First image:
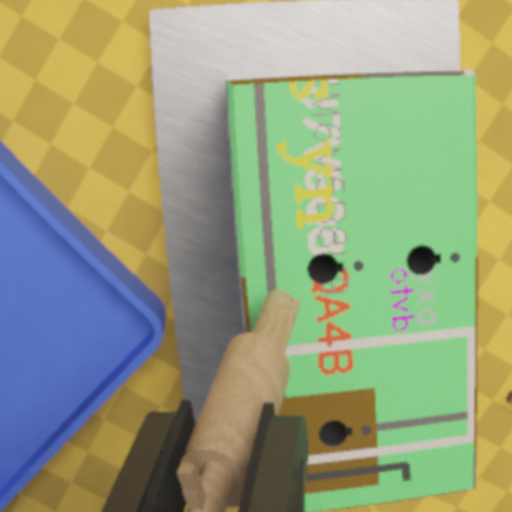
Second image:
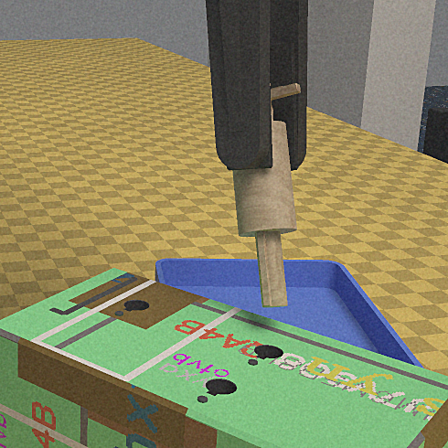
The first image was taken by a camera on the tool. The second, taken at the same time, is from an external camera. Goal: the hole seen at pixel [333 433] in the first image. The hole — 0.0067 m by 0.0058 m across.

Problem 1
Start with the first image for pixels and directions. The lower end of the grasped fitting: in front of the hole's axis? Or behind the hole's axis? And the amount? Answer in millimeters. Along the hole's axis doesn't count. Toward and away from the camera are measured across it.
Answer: 32.1 mm in front

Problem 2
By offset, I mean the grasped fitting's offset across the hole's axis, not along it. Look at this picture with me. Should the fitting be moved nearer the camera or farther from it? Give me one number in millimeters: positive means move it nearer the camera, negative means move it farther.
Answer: -32.1 mm

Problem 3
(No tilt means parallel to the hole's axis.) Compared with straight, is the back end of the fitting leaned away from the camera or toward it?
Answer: Away from the camera

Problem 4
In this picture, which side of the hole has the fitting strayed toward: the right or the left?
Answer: It has strayed toward the left.

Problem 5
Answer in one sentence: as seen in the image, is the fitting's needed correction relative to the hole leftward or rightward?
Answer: Its needed correction is rightward.
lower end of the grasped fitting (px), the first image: (280, 301)
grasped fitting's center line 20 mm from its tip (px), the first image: (252, 378)
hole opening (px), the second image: (136, 305)
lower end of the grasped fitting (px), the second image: (274, 306)
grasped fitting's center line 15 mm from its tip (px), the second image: (268, 239)
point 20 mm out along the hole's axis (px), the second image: (139, 225)
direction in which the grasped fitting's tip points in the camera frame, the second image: [0.05, 0.98, -0.21]
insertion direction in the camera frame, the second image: [-0.01, 0.96, 0.28]
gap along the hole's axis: 6.1 mm
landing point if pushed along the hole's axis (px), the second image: (272, 331)
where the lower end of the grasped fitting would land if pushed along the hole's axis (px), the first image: (278, 291)

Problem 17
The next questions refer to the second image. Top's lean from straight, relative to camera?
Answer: 28° away from the camera.
